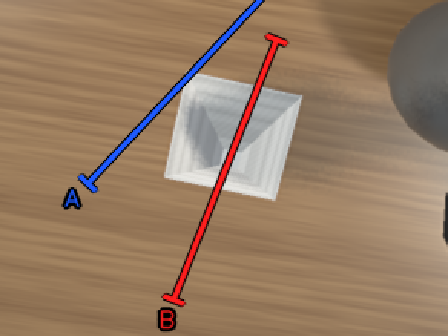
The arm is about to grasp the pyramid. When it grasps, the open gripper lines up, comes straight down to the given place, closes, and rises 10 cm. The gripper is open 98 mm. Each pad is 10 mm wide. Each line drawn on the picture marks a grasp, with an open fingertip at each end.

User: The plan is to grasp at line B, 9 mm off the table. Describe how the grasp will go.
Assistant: It slips out of the fingers as they lift.
